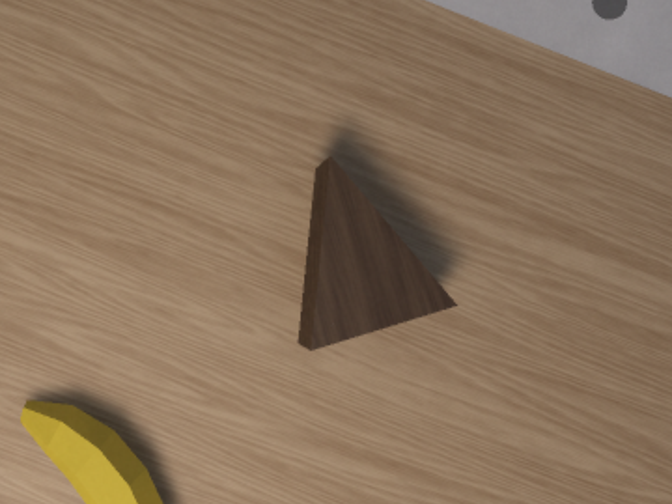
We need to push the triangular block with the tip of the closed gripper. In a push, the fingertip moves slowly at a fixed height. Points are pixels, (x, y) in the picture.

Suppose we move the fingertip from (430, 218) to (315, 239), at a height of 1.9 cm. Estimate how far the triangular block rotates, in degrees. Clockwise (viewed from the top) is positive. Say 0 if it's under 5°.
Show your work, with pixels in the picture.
In the picture, it goes mostly left.
The center of mass is at (356, 271).
The push's line passes above the center of mass.
Pushing left, above the center of mass, turns it counterclockwise.
Answer: -41
